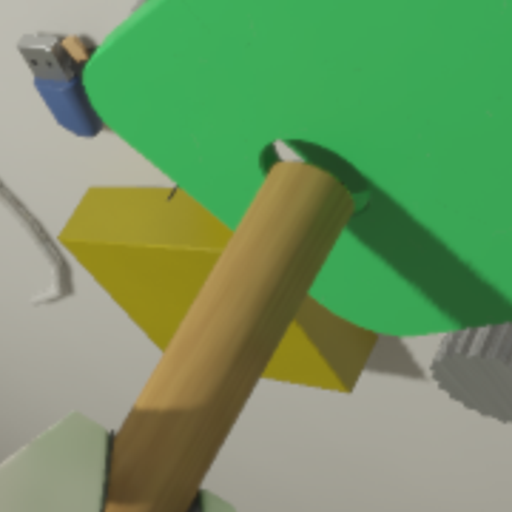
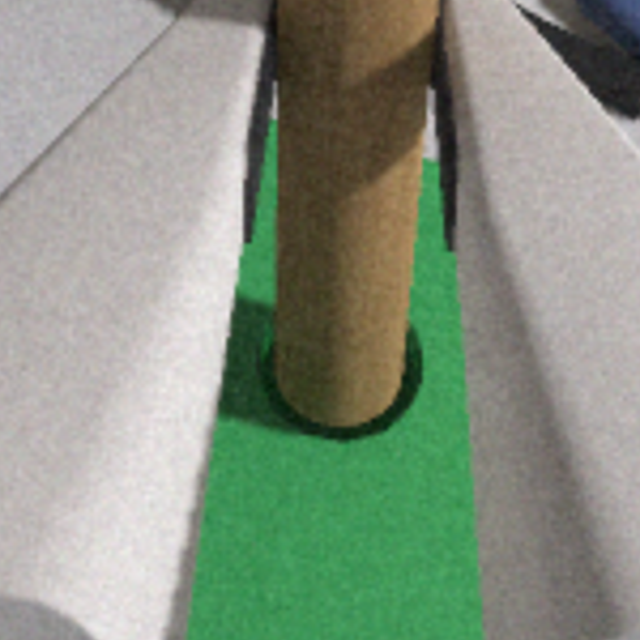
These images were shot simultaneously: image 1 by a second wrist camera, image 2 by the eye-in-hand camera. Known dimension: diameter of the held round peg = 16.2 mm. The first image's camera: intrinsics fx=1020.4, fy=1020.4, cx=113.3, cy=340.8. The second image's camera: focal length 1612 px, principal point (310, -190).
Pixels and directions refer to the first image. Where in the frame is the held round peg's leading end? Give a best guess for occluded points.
(315, 185)
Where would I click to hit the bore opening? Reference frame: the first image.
(313, 180)
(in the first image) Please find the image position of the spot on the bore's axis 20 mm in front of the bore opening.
(266, 268)
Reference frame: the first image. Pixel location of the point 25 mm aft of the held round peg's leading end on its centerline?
(248, 301)
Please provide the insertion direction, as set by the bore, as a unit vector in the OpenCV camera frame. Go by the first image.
[0.47, -0.82, 0.33]
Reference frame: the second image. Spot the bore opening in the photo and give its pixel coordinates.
(339, 360)
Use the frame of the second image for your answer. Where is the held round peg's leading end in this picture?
(338, 371)
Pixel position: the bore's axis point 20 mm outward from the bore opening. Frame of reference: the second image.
(342, 283)
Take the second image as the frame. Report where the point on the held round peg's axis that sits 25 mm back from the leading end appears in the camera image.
(344, 254)
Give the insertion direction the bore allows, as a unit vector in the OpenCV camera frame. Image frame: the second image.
[-0.01, 0.71, 0.71]
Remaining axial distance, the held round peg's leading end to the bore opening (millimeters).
2.6 mm
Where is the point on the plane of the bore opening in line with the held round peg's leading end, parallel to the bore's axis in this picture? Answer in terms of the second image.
(338, 381)
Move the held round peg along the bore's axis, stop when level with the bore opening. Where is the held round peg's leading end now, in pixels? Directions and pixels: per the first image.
(321, 174)
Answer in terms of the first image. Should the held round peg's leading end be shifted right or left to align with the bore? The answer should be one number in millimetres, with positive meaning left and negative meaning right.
0.6
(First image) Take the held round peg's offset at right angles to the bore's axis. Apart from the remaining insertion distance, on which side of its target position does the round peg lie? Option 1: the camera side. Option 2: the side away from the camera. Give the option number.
1
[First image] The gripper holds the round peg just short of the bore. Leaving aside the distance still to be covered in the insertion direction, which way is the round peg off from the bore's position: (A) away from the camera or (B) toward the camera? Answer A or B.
B
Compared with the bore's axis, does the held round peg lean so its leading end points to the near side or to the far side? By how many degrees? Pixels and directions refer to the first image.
6° to the near side
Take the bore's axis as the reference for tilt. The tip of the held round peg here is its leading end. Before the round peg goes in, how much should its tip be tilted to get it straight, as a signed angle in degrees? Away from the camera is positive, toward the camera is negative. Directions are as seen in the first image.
+6°
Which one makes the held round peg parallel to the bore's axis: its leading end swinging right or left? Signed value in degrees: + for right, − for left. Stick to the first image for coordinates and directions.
-1
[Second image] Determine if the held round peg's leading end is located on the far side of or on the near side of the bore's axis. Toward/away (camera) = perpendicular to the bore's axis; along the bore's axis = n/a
near side
